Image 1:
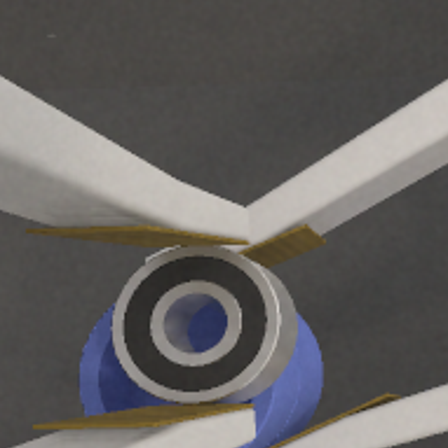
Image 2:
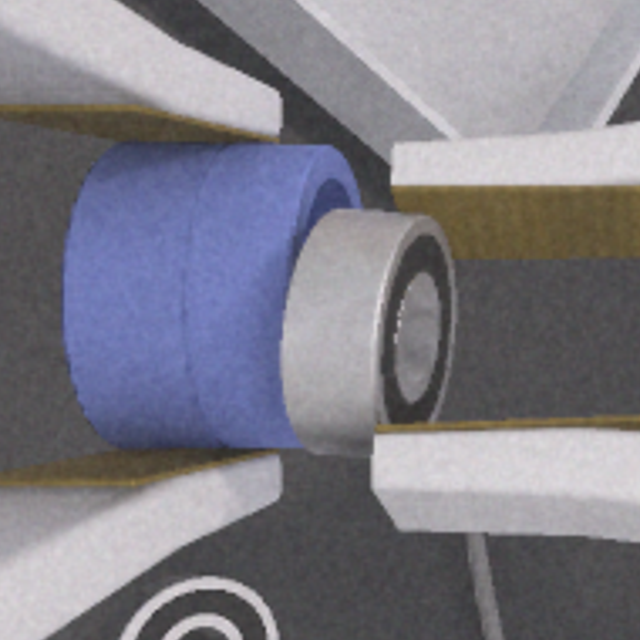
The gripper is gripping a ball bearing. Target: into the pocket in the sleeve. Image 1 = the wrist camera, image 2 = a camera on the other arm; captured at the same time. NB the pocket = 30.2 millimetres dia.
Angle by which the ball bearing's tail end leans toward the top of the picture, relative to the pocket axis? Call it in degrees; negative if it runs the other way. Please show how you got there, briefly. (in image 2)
Leading end at [334, 330]
10 mm back along its center line: [420, 337]
If it were straight, that would be at [423, 330]
The difference has a component of 6.2 px toward the bottom of the picture
At about 8.35 px/mm, that's 6.2 / 8.35 = 0.7 mm
Its tail end leans asin(0.7 / 10) = 4° that way, so its leading end points toward the top of the picture
=> -4

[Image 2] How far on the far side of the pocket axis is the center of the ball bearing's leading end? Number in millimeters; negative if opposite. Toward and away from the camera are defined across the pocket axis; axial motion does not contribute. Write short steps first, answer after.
Image 2: leading end at [334, 330], pocket at [334, 296]
Image 1: leading end at [218, 330], pocket at [176, 378]
Let g be the gap along the axis, d the offset away from image 2's camera, and s the offset downward in image 2
s ≈ 4.3 mm
In image 2 it looks 0.1 mm out along the axis: 0.97 g + 0.24 d = 0.1
In image 1 it looks -7.2 mm out along the axis: 0.47 g + 0.82 d + 0.33 s = -7.2
Solving: g = 3.2 mm, d = -12.3 mm
=> -12.3

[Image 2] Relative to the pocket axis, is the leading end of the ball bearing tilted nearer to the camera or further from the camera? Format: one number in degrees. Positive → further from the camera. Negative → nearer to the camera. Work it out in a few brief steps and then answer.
If it were straight, the ball bearing would be seen about 76° from end-on
It's seen about 70° from end-on
Its tail end leans 76 - 70 = 6° nearer to the camera, so its leading end points further from the camera
=> 6

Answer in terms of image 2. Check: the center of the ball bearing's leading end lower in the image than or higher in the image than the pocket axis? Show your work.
Leading end at [334, 330], pocket at [334, 296]
Gap along the axis ≈ 3.2 mm
Pushed straight in, it lands at [305, 330]
Its miss has a component of 34.7 px toward the bottom of the picture
Scale that way ≈ 8.13 px/mm
Offset = 34.7 / 8.13 = 4.3 mm
=> Lower
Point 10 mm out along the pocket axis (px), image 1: [147, 379]
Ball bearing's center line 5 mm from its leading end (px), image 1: [207, 326]
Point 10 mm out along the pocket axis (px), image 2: [416, 296]
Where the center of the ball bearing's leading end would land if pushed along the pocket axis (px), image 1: [226, 331]

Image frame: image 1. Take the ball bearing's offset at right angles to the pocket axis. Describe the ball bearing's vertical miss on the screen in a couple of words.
Too far up

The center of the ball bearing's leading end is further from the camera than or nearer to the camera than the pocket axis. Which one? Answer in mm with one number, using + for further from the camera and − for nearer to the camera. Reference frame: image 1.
-9.5

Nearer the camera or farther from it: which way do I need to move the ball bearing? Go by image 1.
Farther from it.

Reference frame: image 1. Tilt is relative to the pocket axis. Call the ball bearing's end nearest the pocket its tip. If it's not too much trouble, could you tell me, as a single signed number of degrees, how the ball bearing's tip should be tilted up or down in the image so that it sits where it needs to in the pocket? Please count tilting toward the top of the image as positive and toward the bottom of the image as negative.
+7°

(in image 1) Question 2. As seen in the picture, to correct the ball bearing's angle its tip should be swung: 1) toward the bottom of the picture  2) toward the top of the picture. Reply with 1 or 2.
2
